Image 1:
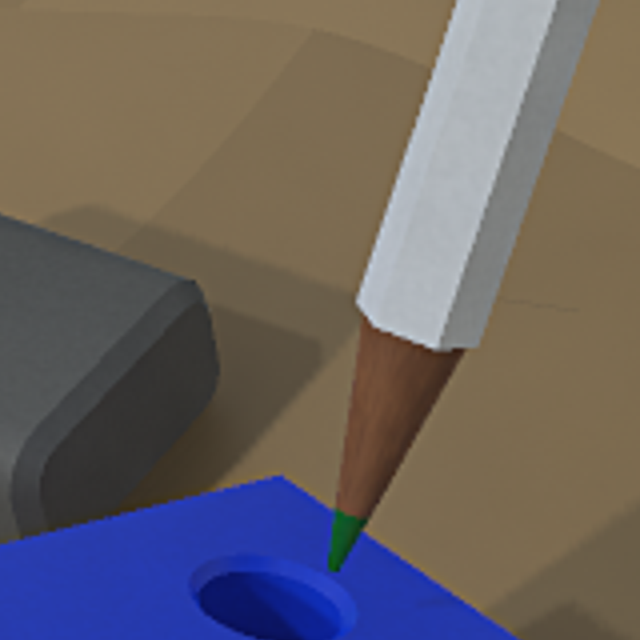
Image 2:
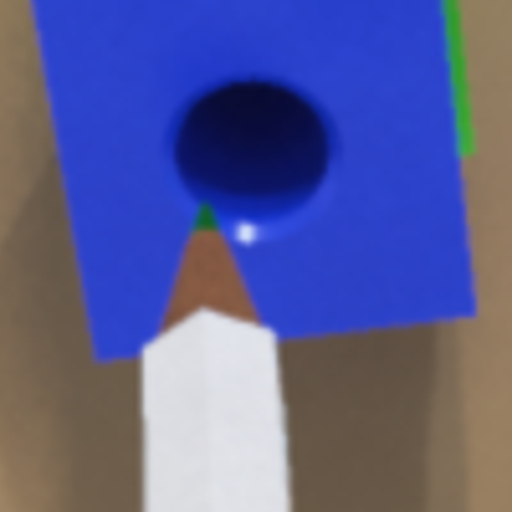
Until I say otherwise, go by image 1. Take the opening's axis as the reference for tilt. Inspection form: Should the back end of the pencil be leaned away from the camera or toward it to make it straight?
The back end should be leaned 6° toward the camera.

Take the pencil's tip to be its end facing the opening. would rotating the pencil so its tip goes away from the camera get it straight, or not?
yes

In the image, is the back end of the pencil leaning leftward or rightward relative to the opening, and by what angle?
Rightward, 3°

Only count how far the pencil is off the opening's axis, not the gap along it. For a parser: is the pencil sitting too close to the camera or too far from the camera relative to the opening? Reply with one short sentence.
It is too close to the camera.

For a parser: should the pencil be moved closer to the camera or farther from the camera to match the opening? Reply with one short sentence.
It should be moved farther from the camera.

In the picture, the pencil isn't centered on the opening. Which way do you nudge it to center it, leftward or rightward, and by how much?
Leftward, 4.0 mm

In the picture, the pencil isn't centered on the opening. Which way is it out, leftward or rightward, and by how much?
Rightward, 4.0 mm

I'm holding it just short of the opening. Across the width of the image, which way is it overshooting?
To the right.
